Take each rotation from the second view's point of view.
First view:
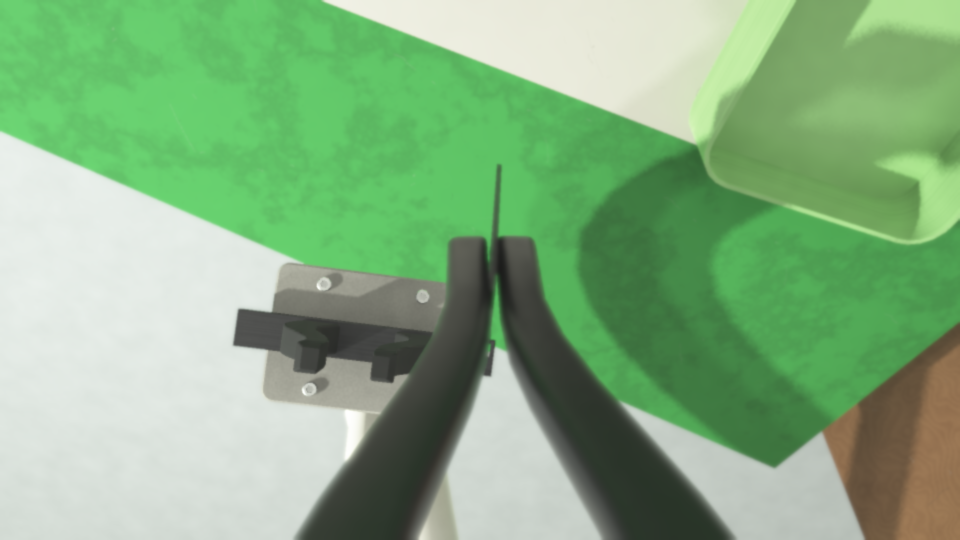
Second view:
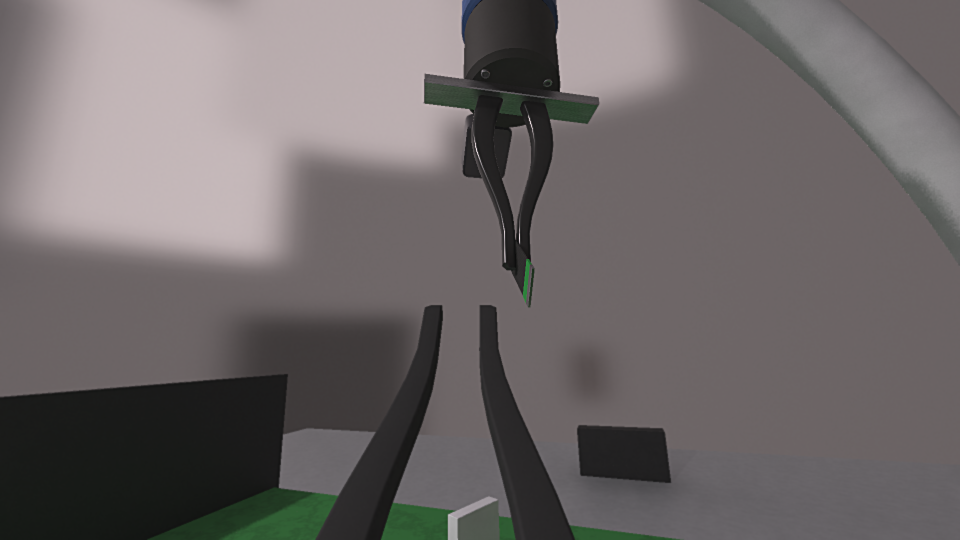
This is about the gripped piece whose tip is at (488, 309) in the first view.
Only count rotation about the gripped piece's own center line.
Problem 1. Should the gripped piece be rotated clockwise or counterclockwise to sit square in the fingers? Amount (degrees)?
Clockwise, 4 degrees

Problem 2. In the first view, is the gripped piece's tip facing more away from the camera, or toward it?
Away
